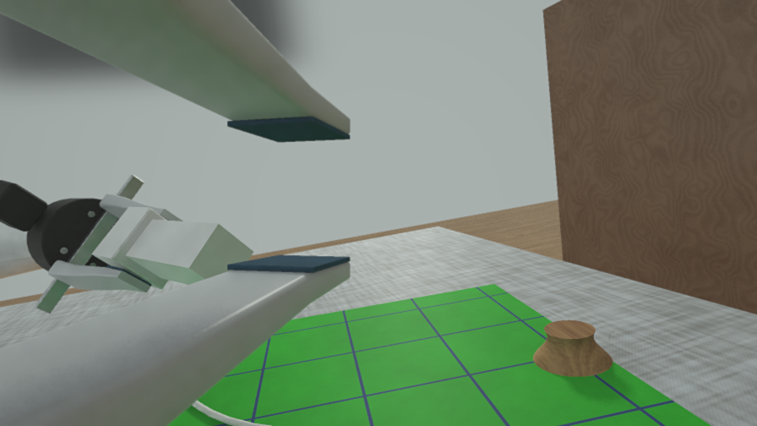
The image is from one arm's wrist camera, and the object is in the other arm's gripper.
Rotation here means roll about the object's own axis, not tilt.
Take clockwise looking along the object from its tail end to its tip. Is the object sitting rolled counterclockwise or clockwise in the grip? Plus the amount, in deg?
counterclockwise, 3 deg

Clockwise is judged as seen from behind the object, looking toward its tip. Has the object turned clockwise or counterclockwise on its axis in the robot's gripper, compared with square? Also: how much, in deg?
counterclockwise, 3 deg
